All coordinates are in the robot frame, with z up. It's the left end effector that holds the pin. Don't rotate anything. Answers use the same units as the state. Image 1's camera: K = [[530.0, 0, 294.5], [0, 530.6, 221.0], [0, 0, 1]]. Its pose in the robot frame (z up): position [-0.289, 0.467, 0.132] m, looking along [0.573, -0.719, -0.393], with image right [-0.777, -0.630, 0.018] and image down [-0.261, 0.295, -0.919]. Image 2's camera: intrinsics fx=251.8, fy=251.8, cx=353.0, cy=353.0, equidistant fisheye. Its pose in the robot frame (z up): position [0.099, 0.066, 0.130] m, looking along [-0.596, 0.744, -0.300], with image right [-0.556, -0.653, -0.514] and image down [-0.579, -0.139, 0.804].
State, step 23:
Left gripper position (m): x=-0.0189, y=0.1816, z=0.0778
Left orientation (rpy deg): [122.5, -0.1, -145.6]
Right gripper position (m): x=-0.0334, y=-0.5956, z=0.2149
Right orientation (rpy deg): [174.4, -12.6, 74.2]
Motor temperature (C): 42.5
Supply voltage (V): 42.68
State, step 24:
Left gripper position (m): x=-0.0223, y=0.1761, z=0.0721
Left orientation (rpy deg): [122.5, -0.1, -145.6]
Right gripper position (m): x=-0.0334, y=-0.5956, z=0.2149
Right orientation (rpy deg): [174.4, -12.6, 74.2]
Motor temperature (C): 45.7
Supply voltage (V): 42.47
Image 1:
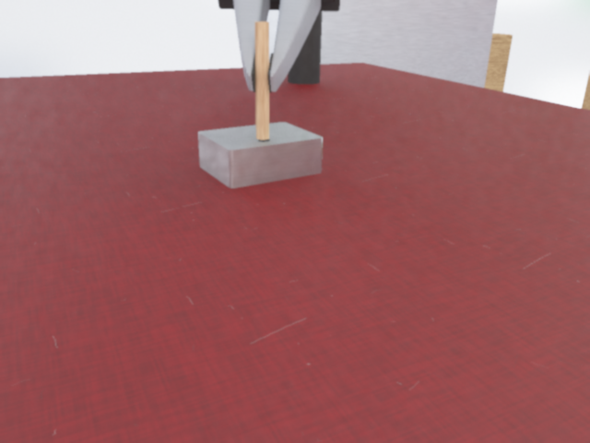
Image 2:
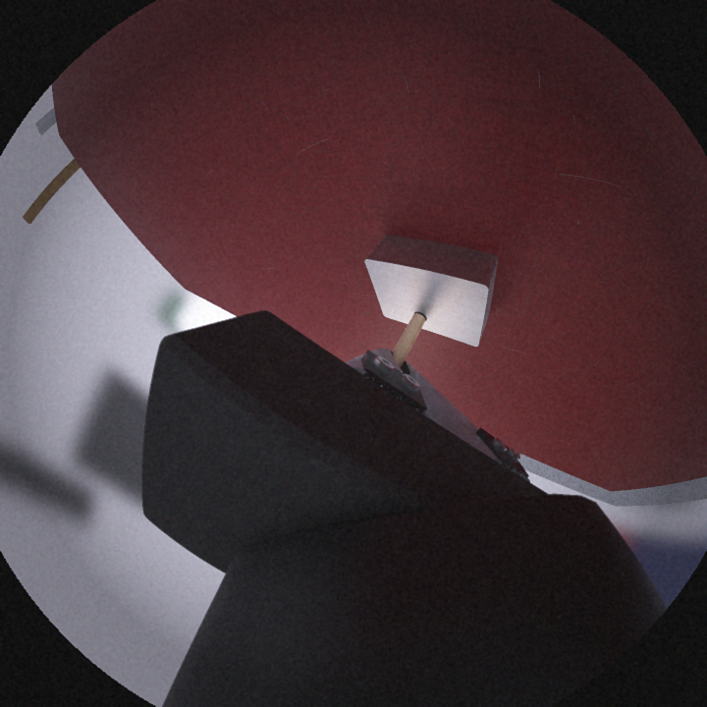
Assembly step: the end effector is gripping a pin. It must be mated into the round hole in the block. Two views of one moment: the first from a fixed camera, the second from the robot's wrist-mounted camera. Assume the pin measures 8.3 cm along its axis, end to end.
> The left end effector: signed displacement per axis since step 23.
x=-0.0034, y=-0.0055, z=-0.0057

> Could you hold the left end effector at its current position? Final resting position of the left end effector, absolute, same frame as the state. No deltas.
x=-0.0223, y=0.1761, z=0.0721
